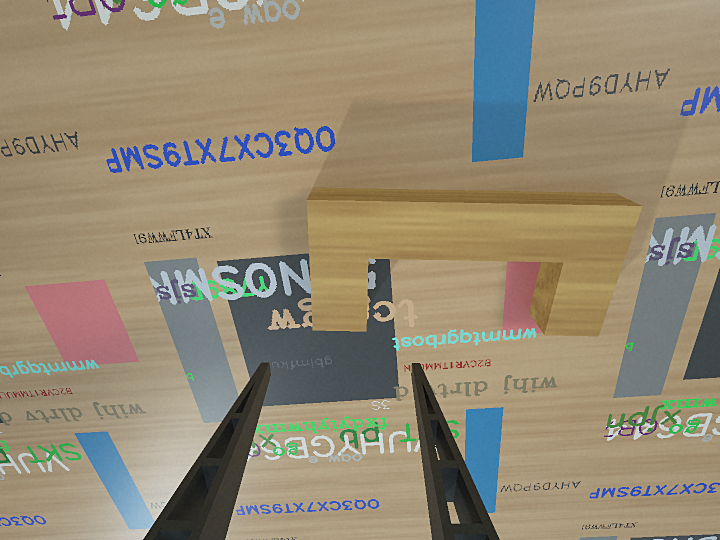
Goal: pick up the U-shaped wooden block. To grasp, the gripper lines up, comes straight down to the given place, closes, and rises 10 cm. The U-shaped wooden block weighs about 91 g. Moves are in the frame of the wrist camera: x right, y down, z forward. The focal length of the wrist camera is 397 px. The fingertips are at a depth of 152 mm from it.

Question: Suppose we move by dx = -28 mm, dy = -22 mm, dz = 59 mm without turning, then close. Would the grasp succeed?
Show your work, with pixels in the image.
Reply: Open fingertips: (242, 298) and (343, 299)
Their height above the table: 16 mm
Way in: a finger hits the U-shaped wooden block at (348, 300).
Answer: No.
